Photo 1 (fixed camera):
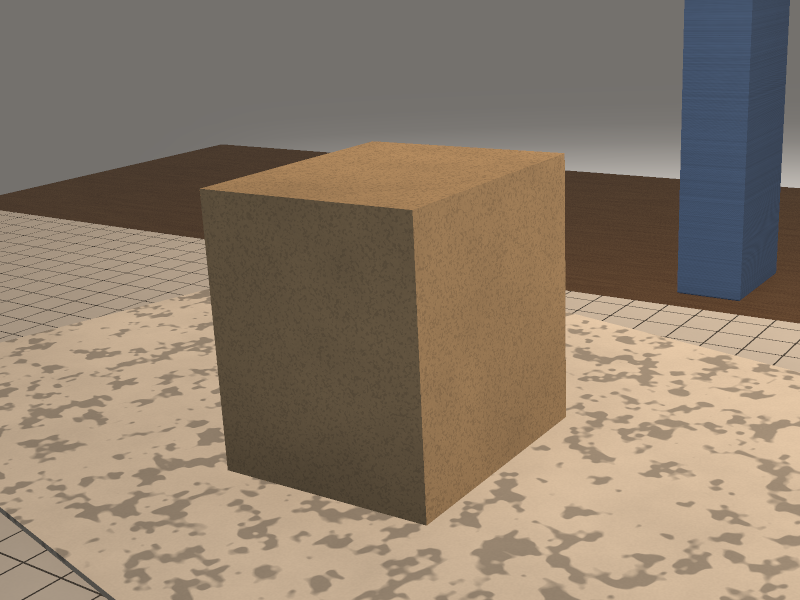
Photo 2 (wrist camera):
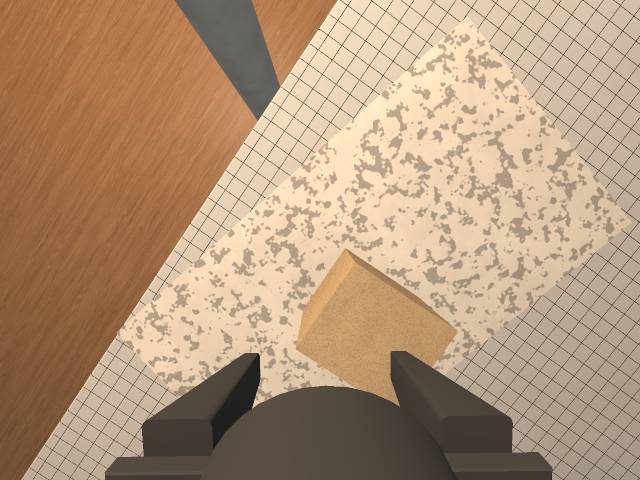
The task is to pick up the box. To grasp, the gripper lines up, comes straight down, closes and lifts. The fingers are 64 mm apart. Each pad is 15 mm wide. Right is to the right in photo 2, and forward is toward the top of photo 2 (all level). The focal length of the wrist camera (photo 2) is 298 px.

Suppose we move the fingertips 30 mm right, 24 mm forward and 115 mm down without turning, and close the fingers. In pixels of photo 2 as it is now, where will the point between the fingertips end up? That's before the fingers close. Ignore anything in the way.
[358, 272]

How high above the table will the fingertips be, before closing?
64 mm

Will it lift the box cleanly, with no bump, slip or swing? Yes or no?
No

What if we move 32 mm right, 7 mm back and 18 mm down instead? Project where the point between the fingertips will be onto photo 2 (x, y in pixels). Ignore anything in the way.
[382, 361]

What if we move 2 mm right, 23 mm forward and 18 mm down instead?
[328, 307]

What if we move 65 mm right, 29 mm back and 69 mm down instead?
[413, 356]

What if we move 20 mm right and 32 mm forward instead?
[365, 301]
